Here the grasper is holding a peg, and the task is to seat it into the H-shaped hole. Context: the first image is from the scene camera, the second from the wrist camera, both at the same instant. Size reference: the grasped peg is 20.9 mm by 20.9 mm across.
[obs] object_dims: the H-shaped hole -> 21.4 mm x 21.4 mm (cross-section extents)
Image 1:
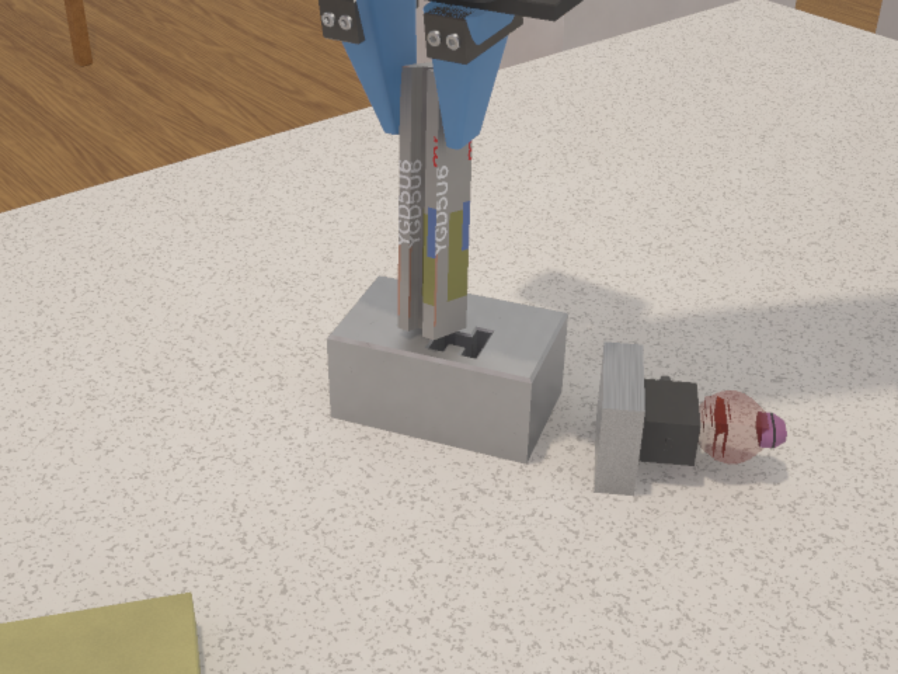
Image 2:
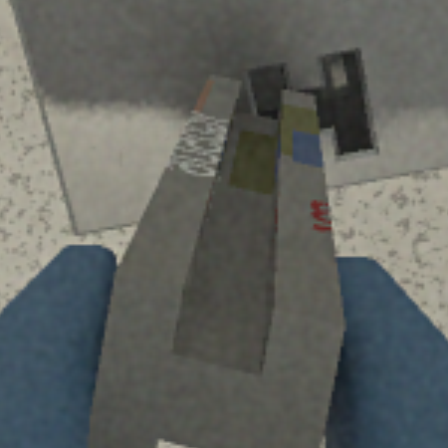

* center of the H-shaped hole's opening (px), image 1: (460, 339)
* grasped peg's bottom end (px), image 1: (431, 327)
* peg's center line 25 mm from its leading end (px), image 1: (433, 272)
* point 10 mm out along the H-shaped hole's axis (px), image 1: (460, 319)
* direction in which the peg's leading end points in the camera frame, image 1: [-0.03, 0.93, 0.36]
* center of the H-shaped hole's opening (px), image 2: (312, 112)
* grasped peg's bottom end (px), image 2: (252, 135)
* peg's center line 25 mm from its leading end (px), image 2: (247, 167)
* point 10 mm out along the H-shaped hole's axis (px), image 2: (318, 133)
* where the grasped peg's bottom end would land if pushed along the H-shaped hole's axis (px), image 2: (251, 128)
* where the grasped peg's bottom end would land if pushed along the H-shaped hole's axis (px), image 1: (431, 334)
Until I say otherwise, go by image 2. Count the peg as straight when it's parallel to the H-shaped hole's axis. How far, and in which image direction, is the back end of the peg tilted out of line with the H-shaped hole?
3.3° to the left
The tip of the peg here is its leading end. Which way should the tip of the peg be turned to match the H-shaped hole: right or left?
Left
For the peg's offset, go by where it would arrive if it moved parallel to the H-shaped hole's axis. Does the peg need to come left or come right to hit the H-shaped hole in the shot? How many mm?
Right, 12.6 mm
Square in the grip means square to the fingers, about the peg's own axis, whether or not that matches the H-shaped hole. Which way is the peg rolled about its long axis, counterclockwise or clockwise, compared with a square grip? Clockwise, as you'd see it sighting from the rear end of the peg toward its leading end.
clockwise
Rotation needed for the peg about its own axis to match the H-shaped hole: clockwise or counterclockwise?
counterclockwise
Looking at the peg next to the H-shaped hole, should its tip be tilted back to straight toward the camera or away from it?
Its tip should be tilted back toward the camera.
